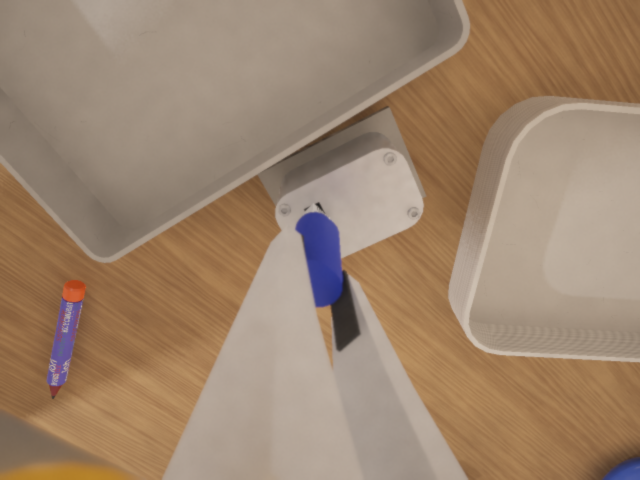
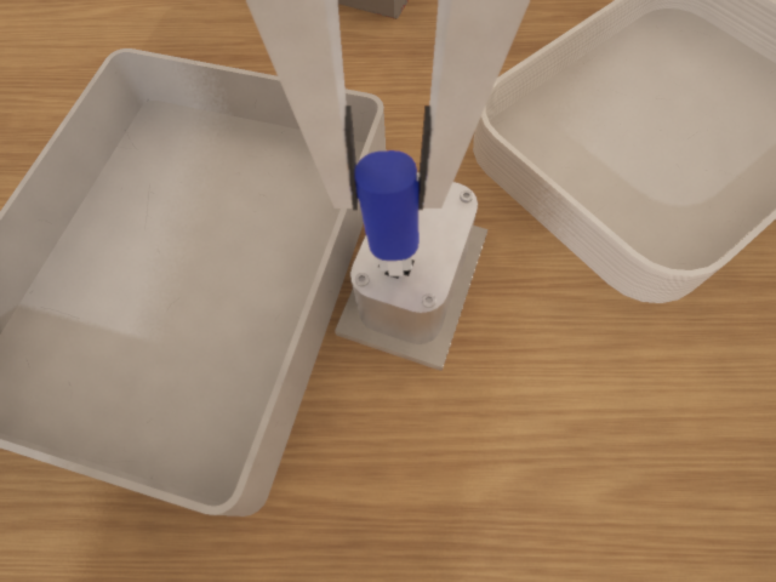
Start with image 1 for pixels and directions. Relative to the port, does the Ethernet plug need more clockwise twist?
Yes.

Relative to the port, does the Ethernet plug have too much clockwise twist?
No.

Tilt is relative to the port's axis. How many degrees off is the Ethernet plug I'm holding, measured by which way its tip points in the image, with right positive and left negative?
2.1°

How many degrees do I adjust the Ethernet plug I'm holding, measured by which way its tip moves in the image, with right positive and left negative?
-2.1°
